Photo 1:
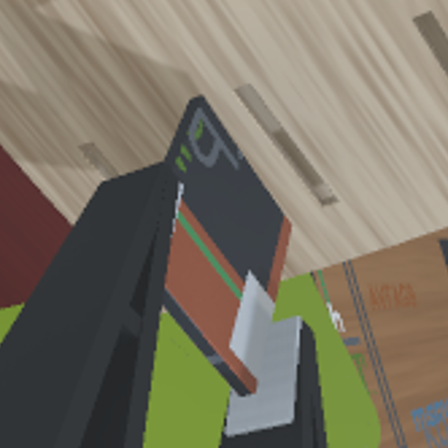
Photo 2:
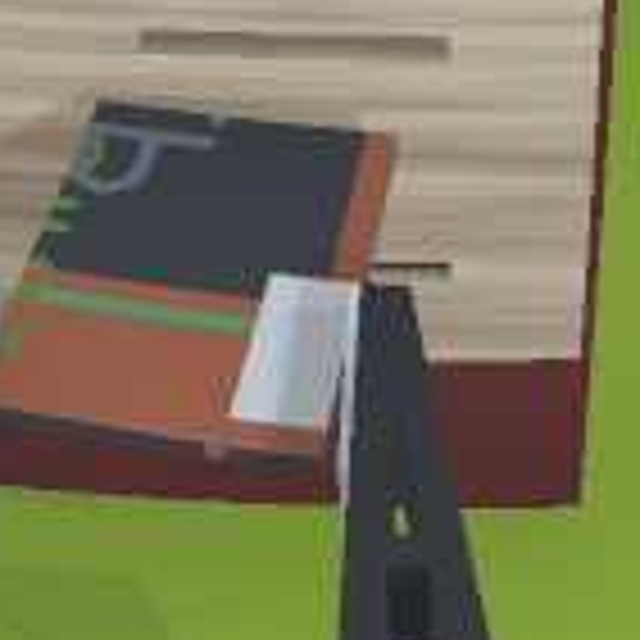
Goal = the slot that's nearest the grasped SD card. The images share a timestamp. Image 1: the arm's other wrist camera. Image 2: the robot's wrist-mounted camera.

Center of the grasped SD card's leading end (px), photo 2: (246, 126)
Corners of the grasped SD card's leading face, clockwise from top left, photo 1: (189, 98), (203, 93), (292, 224), (279, 228)
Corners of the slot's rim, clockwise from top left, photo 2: (138, 30), (447, 37), (447, 62), (141, 55)
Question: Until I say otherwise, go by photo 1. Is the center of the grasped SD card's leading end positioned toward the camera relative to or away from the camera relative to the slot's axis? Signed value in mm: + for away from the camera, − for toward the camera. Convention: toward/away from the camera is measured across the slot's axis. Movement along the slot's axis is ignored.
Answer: -0.2
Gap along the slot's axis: 4.5 mm
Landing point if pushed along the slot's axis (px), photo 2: (251, 89)
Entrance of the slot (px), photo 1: (287, 149)
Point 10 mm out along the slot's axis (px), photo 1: (281, 199)
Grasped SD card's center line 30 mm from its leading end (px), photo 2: (148, 416)
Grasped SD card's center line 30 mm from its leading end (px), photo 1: (195, 318)
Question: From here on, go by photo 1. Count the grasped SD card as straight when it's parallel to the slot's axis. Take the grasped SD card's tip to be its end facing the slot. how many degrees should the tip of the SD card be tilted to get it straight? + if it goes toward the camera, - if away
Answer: +6°
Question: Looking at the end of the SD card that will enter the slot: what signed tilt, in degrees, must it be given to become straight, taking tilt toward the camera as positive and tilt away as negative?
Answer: 6°
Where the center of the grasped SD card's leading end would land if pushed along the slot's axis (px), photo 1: (246, 142)
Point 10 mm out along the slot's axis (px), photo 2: (282, 131)
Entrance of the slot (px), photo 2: (292, 48)
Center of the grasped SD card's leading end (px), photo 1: (242, 164)
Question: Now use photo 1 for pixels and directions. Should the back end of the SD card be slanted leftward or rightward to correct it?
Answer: It should be slanted rightward.
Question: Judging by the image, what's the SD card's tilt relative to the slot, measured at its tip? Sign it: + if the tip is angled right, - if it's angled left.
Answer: 5°
